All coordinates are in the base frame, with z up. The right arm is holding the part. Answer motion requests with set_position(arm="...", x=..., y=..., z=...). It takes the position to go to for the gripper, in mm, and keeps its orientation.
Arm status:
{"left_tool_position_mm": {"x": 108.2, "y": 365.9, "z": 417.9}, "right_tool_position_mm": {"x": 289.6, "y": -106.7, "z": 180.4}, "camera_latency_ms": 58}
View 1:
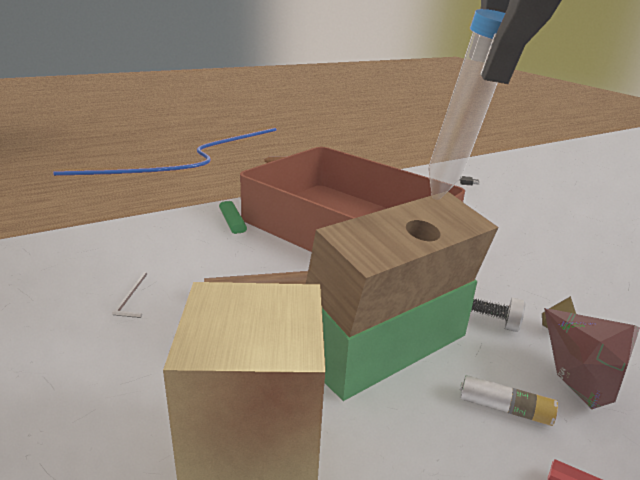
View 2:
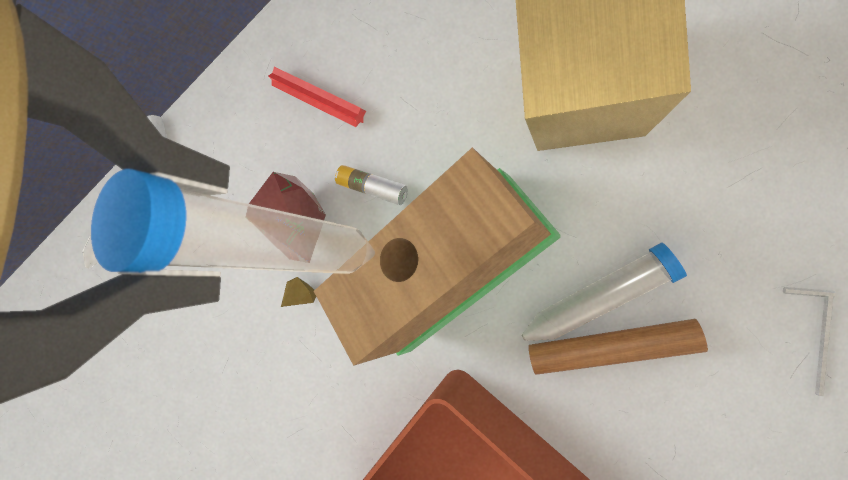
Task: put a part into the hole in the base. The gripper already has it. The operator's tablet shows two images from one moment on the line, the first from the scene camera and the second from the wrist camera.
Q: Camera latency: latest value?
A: 58 ms
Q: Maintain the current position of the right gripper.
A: set_position(arm="right", x=289.6, y=-106.7, z=180.4)
